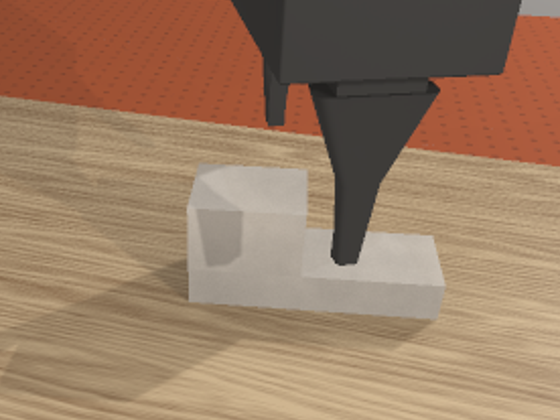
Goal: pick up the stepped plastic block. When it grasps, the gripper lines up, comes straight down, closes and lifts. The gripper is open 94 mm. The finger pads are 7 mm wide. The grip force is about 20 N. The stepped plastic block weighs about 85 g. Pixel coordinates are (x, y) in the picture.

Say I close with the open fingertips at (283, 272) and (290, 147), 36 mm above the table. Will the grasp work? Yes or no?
Yes
